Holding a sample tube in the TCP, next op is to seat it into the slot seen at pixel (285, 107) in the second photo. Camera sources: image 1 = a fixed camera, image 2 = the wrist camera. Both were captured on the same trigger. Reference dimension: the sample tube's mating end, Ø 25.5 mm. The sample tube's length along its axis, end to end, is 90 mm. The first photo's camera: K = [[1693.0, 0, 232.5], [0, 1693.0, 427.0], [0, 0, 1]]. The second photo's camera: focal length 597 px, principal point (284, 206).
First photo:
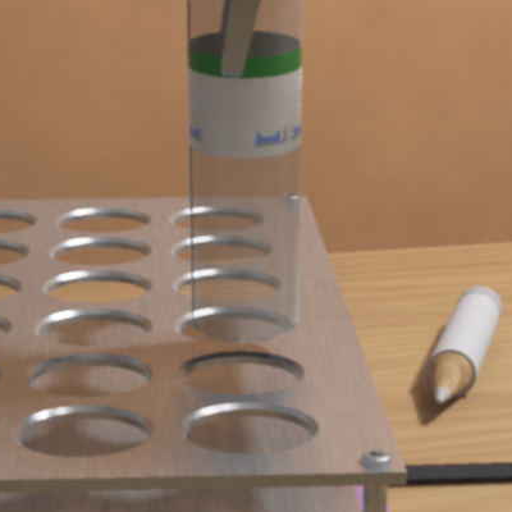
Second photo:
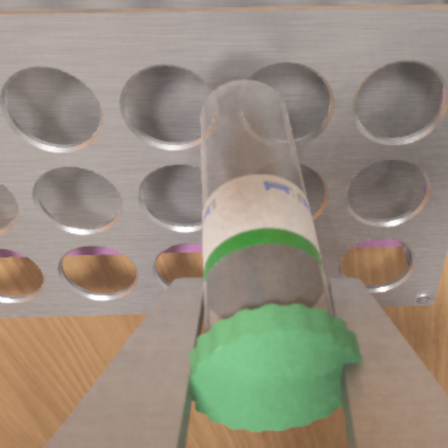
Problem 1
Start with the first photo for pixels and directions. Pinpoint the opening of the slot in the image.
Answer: (240, 371)
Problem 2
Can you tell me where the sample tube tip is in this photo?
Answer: (244, 323)
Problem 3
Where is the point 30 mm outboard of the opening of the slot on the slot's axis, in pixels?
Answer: (240, 247)
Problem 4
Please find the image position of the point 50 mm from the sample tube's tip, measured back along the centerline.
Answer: (244, 118)
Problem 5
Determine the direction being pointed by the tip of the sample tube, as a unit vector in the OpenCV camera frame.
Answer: [0.00, 0.90, 0.44]
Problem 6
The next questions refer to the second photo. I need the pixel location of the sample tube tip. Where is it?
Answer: (244, 117)
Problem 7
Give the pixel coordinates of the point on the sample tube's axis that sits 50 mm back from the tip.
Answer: (258, 232)
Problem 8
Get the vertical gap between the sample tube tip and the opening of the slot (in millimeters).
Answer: 7.8 mm
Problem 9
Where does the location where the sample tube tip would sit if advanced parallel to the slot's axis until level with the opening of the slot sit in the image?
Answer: (244, 103)
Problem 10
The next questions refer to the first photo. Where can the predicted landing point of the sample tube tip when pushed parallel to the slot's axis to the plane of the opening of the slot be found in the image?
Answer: (244, 354)
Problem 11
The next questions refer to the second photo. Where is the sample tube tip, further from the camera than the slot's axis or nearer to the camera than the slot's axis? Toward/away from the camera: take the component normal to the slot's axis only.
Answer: Nearer
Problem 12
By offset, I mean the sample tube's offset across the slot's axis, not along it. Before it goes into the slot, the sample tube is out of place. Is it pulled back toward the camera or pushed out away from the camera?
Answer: Pulled back
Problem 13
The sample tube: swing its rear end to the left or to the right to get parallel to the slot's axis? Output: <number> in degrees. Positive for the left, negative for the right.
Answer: 4.4
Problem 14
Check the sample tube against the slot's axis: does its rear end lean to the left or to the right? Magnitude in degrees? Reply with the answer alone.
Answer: Right, 4.4 degrees
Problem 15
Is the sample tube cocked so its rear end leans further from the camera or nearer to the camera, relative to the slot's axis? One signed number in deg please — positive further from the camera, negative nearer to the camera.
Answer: 0.4
